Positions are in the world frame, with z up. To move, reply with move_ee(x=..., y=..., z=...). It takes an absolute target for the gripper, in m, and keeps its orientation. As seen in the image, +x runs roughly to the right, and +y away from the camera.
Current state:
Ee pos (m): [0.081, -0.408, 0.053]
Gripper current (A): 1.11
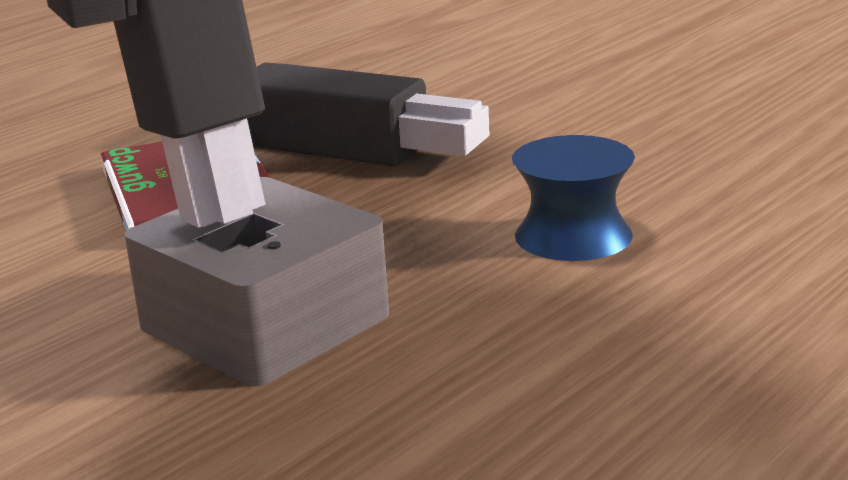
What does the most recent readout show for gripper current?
1.11 A
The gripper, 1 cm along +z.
move_ee(x=0.081, y=-0.408, z=0.063)
